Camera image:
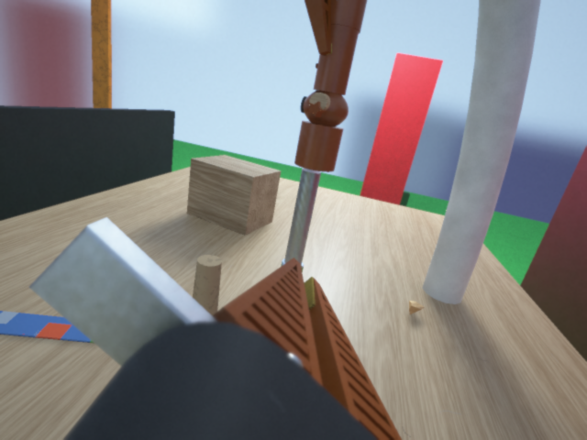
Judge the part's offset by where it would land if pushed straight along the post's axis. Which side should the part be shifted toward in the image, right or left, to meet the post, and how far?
Left, 1 mm

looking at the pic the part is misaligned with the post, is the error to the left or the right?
to the right
